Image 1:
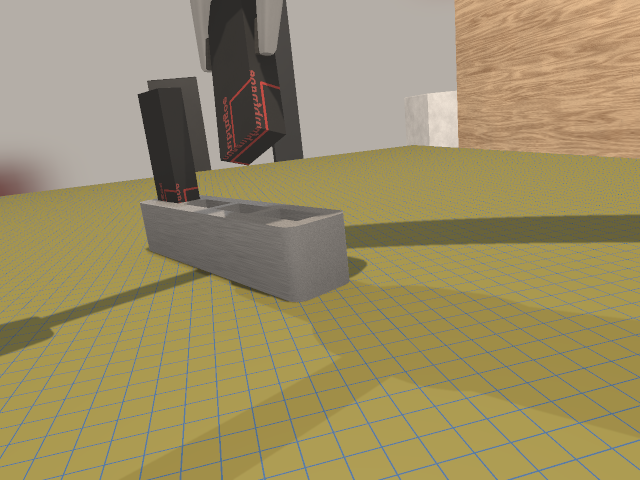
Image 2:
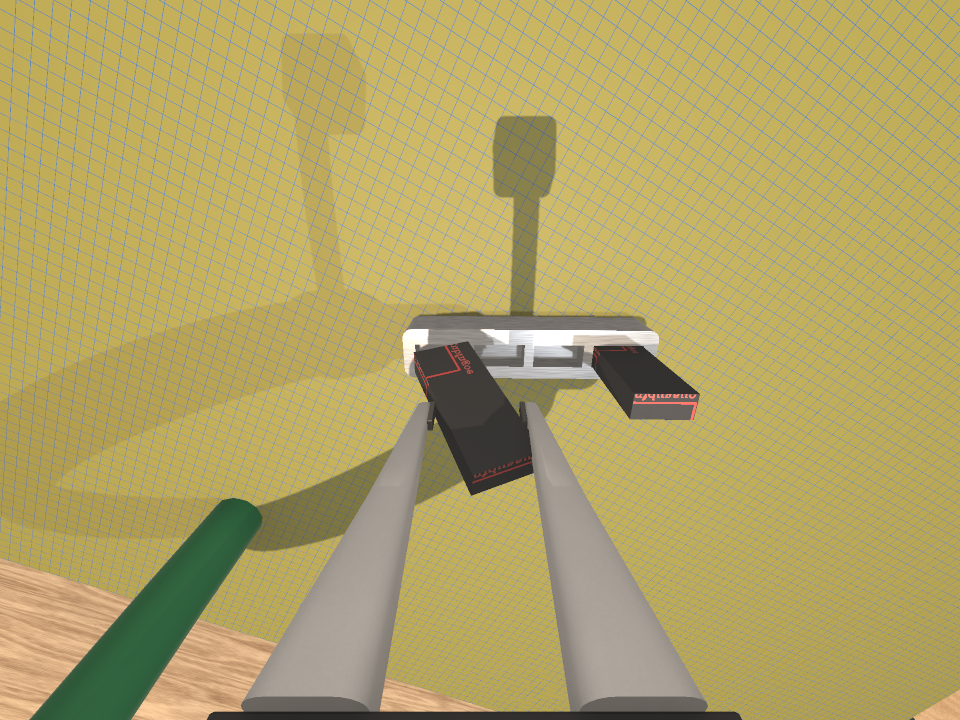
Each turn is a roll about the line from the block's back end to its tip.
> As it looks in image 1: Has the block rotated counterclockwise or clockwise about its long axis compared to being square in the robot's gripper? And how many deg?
counterclockwise, 4°
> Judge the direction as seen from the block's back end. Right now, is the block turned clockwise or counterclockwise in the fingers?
clockwise
